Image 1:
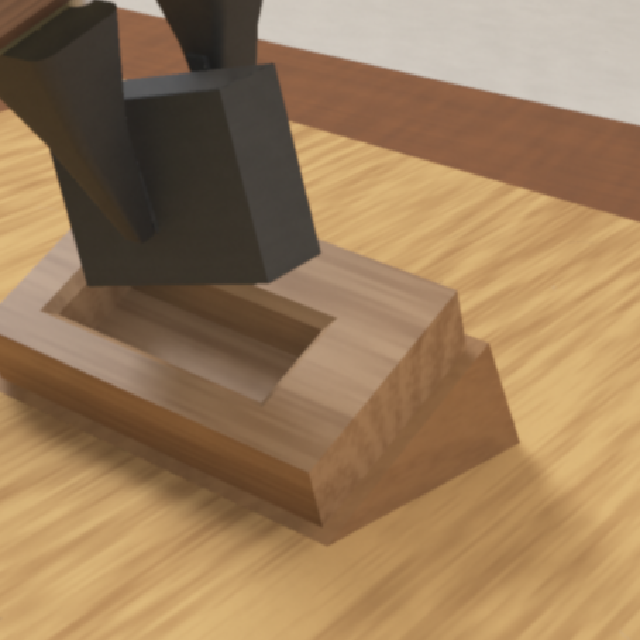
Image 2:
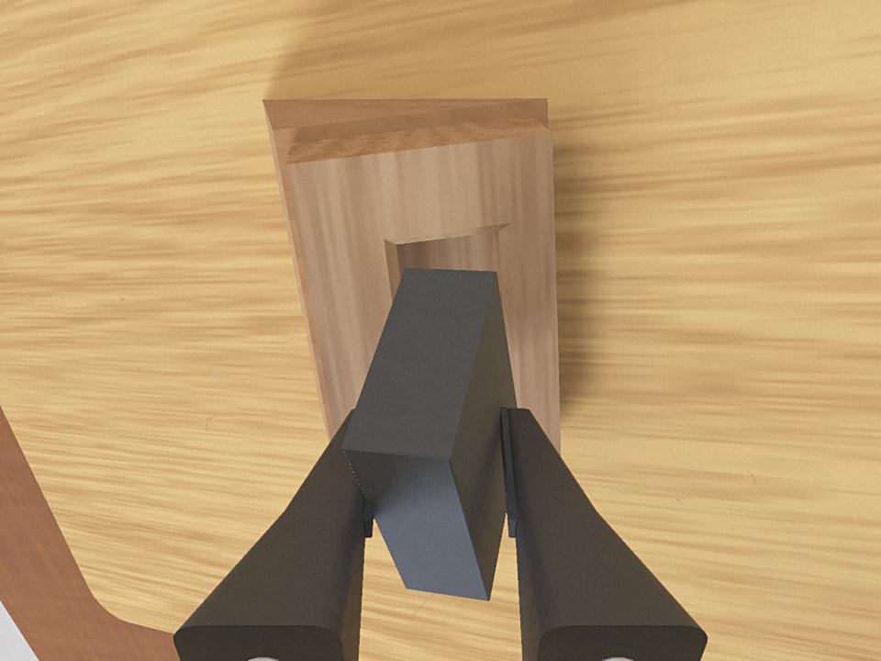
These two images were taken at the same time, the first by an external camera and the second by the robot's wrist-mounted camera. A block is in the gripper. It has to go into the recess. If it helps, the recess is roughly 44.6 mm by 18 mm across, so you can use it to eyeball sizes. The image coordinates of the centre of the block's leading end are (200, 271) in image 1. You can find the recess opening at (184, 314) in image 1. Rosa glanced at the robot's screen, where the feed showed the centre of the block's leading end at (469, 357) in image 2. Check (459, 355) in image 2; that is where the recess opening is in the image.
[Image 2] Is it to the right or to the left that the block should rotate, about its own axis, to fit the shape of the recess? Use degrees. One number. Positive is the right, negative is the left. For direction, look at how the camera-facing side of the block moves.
3
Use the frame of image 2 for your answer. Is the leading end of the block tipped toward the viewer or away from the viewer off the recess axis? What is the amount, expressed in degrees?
19° toward
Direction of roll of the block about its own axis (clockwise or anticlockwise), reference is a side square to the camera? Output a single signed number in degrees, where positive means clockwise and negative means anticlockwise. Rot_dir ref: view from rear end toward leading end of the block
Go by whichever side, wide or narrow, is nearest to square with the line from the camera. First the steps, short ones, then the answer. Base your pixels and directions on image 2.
Across its leading end, its midline runs from (428, 354) to (510, 360)
Square to the camera, that would run from (428, 347) to (510, 367)
So it's rolled about 17° anticlockwise
Final answer: -17
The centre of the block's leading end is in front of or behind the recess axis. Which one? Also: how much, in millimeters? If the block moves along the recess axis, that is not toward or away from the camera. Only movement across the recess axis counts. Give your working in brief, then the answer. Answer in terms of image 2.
Image 2: leading end at (469, 357), recess at (459, 355)
Image 1: leading end at (200, 271), recess at (184, 314)
Let g be the gap along the axis, d the offset away from image 2's camera, and s the offset to the right in image 2
s ≈ 1.6 mm
In image 2 it looks 0.7 mm out along the axis: 0.49 g + 0.87 d - 0.01 s = 0.7
In image 1 it looks 6.1 mm out along the axis: 0.7 g + 0.45 d - 0.55 s = 6.1
Solving: g = 14.8 mm, d = -7.5 mm
Final answer: 7.5 mm in front
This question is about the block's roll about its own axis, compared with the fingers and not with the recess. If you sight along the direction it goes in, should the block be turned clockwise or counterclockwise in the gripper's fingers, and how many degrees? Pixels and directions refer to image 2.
Clockwise, 10 degrees
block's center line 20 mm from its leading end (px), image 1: (170, 156)
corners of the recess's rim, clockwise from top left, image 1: (116, 240), (320, 322), (259, 395), (55, 306)
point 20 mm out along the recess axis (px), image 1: (160, 233)
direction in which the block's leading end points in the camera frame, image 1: [0.27, 0.93, 0.25]
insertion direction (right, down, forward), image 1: [0.26, 0.67, 0.70]
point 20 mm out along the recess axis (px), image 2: (475, 413)
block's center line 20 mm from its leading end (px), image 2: (442, 460)
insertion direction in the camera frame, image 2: [-0.11, -0.44, 0.89]
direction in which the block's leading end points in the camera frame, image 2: [0.22, -0.75, 0.63]
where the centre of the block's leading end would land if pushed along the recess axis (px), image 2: (457, 319)
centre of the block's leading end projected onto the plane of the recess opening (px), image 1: (217, 329)
